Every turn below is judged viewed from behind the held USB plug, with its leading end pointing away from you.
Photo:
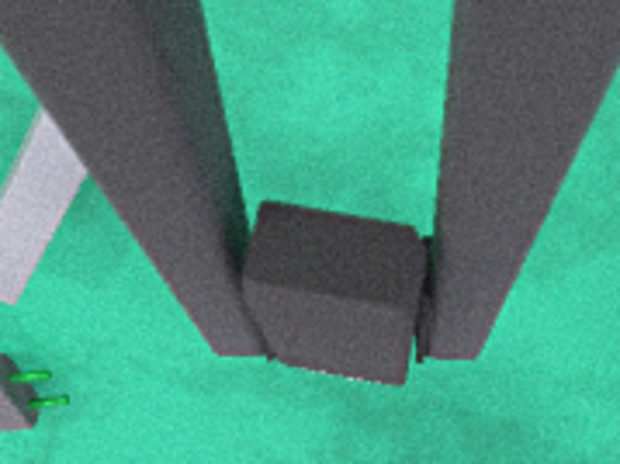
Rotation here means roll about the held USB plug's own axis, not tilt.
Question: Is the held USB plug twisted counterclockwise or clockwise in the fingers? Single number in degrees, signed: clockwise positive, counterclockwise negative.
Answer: 10
